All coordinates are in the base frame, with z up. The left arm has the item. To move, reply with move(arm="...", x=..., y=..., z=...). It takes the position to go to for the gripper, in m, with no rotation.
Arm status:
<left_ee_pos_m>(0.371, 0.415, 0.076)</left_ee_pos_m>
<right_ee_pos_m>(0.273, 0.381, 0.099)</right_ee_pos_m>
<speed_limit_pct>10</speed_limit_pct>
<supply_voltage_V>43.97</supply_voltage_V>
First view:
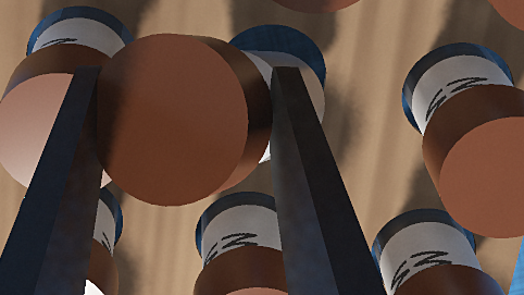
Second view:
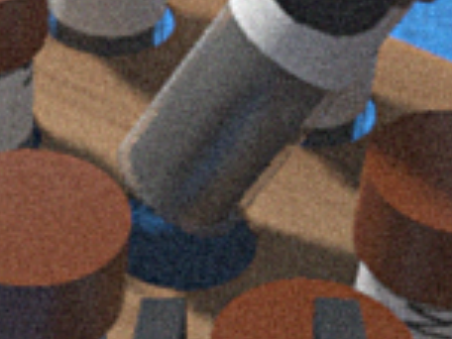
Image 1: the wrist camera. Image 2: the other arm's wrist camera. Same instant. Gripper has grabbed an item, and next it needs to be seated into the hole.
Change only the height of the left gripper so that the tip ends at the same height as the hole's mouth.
move(arm="left", x=0.371, y=0.415, z=0.067)
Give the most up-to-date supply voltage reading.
43.97 V
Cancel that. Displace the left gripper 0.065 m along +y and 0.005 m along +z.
move(arm="left", x=0.371, y=0.480, z=0.081)
